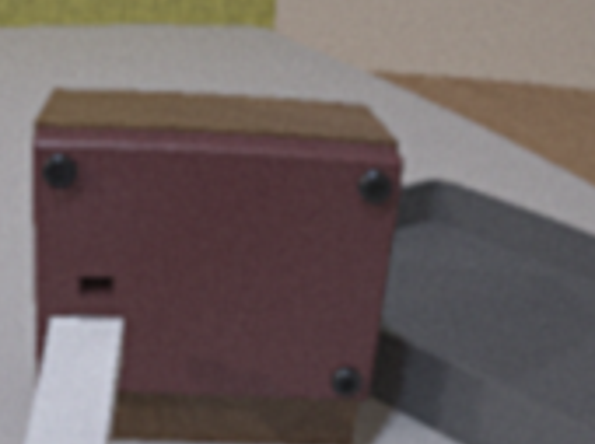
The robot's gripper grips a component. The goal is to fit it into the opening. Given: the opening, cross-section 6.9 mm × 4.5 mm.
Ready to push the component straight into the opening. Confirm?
Yes. It's lined up and straight, so push it straight in.
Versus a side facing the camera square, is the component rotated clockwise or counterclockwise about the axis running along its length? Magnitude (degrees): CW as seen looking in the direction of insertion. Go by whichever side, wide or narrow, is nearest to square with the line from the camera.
Unclear from this view: probably between 4.0 degrees counterclockwise and 32.0 degrees counterclockwise. A closer look or another angle would help.
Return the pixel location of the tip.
[89, 324]
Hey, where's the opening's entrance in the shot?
[96, 286]
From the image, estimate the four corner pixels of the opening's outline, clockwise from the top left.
[78, 275], [114, 276], [113, 297], [78, 296]
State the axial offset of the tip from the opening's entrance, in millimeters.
17 mm
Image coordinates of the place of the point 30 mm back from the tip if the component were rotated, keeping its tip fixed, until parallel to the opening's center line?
[73, 413]
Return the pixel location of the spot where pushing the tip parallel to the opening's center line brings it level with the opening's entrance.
[96, 285]
